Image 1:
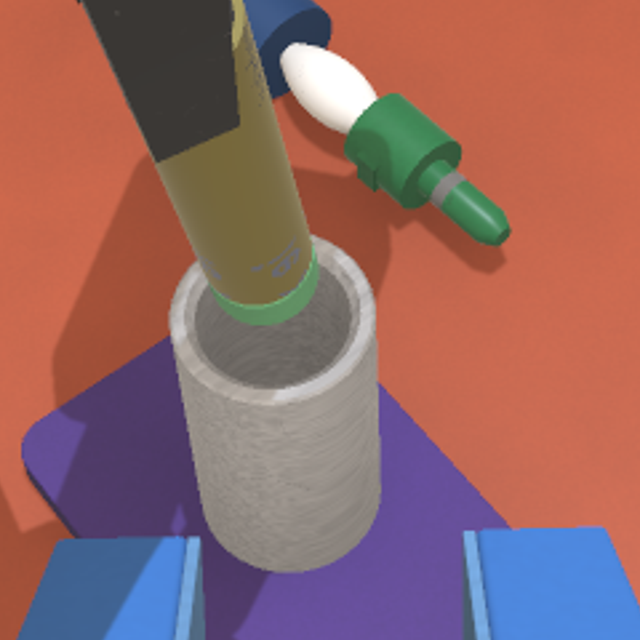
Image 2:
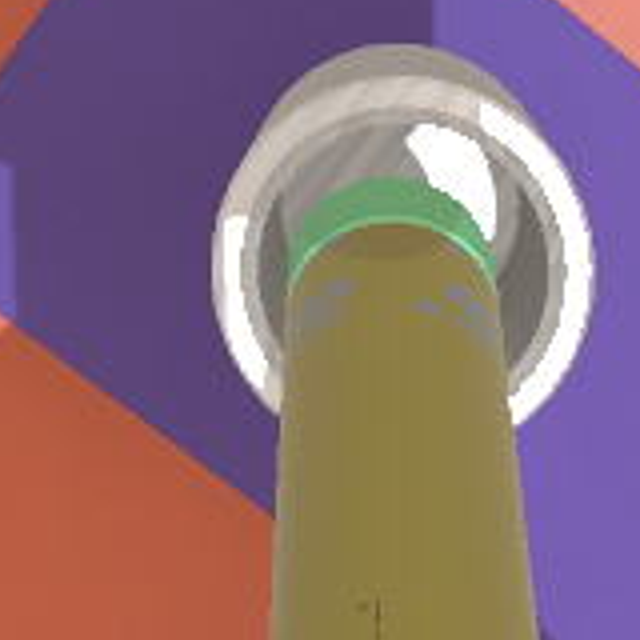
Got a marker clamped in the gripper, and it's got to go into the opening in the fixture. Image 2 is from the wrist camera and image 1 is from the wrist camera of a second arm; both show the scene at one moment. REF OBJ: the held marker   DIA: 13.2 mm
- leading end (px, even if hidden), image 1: (265, 275)
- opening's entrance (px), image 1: (272, 312)
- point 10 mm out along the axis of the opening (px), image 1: (267, 268)
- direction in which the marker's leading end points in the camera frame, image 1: [0.08, 0.35, 0.93]
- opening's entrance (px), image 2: (403, 275)
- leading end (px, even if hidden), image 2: (391, 271)
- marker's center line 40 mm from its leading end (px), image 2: (401, 560)
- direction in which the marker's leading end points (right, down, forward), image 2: [-0.06, -0.55, 0.83]
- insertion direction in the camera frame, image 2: [-0.06, -0.32, 0.95]
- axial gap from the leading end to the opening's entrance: 6 mm
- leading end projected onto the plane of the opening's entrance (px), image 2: (390, 259)
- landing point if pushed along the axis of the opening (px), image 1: (268, 304)

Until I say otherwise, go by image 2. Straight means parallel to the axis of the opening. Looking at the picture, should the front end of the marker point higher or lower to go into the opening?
lower

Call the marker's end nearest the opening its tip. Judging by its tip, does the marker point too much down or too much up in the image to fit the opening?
up

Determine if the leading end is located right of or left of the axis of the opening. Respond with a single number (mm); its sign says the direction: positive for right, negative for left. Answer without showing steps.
-1

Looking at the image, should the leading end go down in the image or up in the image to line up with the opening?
down

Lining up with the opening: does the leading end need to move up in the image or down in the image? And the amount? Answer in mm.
down, 1 mm
